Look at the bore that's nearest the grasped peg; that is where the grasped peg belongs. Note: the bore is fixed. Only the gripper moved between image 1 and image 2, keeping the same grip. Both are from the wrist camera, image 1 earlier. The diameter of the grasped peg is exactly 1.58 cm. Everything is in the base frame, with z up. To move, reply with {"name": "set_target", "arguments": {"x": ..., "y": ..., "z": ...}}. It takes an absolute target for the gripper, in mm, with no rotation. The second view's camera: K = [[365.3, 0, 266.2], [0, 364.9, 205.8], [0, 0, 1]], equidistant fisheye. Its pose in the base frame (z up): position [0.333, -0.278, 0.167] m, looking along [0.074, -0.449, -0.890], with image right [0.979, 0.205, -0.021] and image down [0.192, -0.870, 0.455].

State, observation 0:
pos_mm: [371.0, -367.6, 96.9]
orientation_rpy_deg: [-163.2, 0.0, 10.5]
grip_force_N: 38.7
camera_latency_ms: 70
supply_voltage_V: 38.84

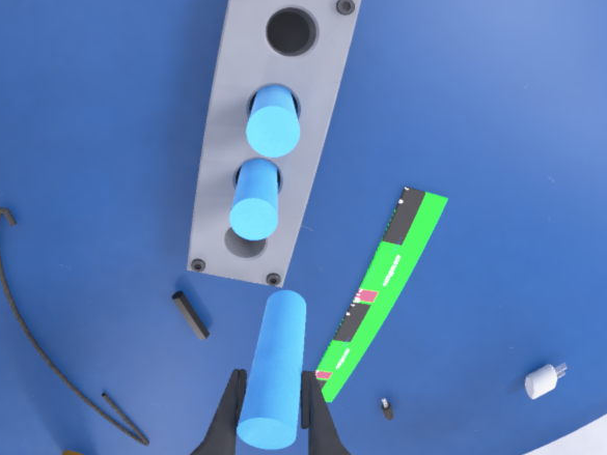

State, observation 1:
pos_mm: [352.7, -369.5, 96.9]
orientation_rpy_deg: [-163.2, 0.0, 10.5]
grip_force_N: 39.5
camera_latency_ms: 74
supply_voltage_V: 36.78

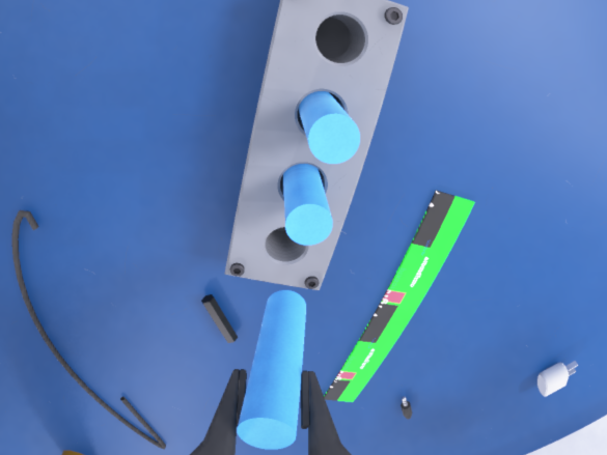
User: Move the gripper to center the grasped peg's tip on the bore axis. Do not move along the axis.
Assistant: {"name": "set_target", "arguments": {"x": 351.0, "y": -360.3, "z": 96.9}}
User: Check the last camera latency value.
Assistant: 74 ms
